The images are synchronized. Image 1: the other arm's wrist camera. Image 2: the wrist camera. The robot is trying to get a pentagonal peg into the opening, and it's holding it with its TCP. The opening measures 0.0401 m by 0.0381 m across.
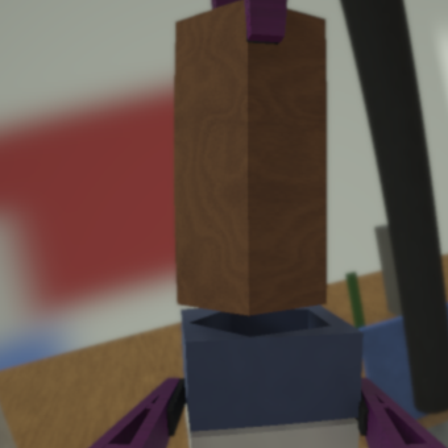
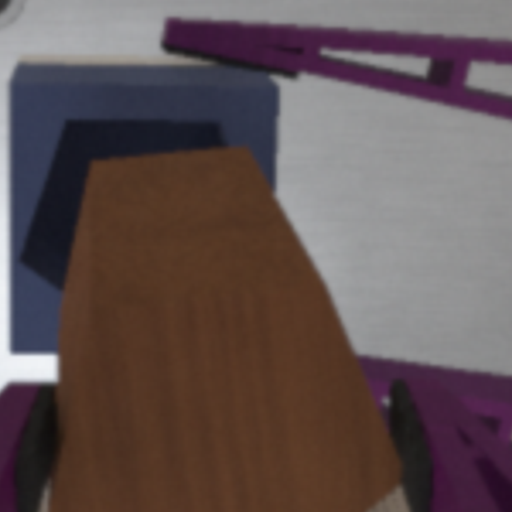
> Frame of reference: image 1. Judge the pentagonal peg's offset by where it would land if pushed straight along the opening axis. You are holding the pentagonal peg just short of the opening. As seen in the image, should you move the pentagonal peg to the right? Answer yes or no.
Yes
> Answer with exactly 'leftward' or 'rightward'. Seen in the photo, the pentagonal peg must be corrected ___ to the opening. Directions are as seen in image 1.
rightward
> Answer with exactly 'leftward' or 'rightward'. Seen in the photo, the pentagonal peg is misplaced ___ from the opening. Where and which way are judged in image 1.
leftward
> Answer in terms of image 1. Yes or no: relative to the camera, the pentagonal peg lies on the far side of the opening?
No
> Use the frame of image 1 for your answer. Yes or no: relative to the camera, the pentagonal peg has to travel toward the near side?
No
